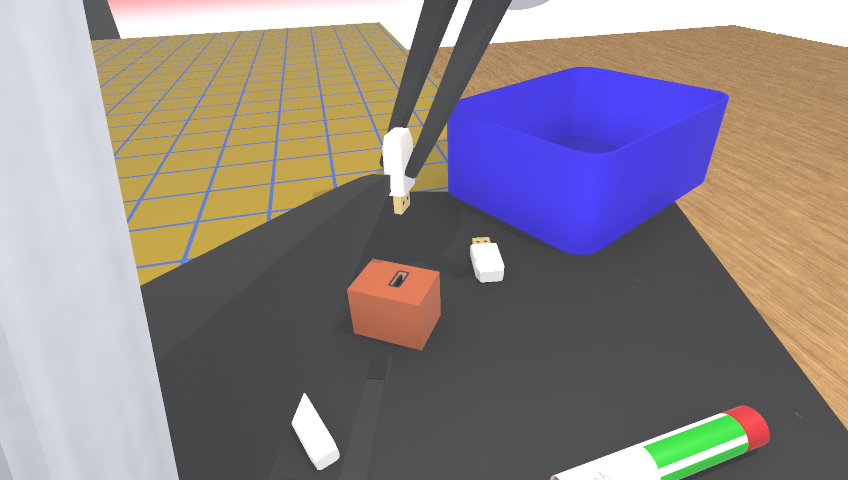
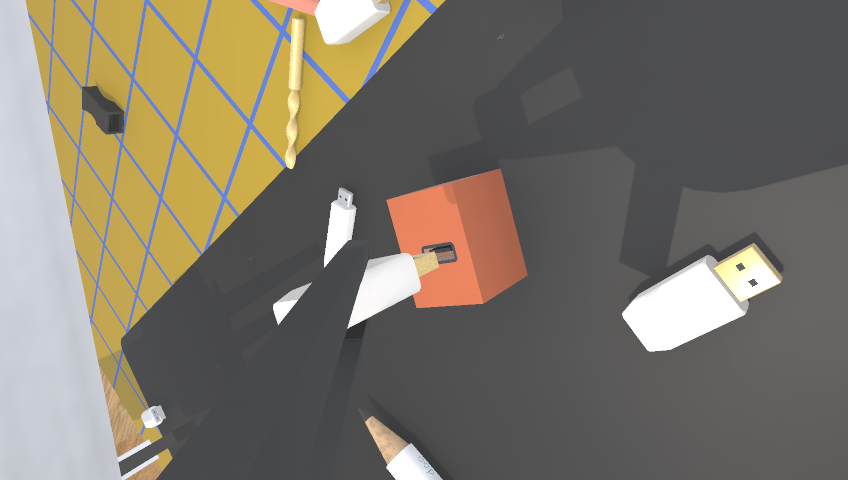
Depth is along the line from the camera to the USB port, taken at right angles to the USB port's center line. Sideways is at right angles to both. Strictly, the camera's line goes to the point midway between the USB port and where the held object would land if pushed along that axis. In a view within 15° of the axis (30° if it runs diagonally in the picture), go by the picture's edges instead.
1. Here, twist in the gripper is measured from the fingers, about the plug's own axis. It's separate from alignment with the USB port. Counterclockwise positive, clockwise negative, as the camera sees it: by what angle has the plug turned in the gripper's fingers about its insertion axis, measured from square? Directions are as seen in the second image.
23°
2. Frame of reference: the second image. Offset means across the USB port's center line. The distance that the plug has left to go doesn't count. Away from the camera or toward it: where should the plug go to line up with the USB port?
Away from it
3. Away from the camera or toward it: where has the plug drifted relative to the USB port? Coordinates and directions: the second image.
Toward it
